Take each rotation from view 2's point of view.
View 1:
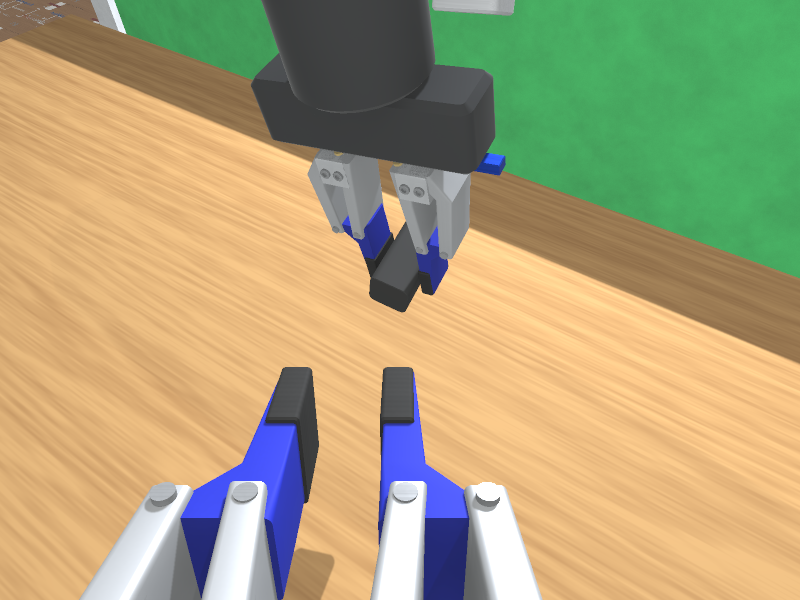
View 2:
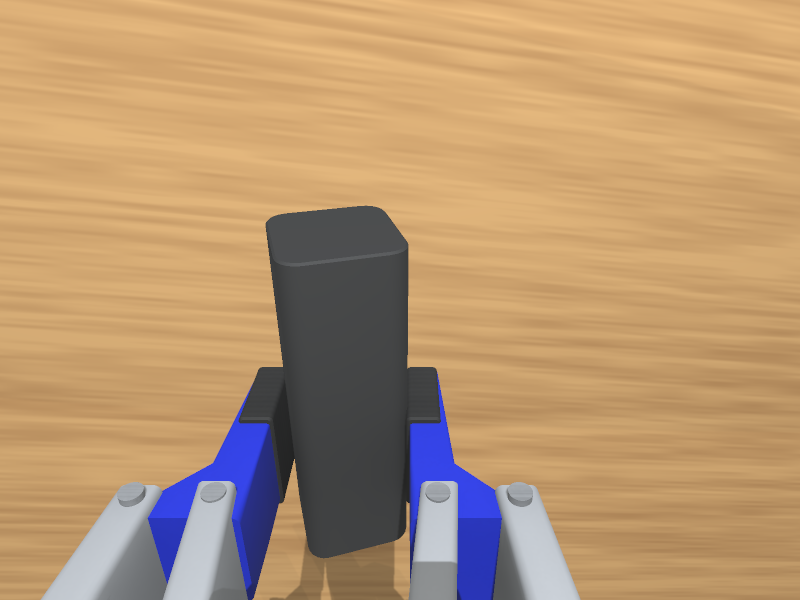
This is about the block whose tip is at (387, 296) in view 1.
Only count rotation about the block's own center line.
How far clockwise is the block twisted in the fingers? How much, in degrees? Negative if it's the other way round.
-17
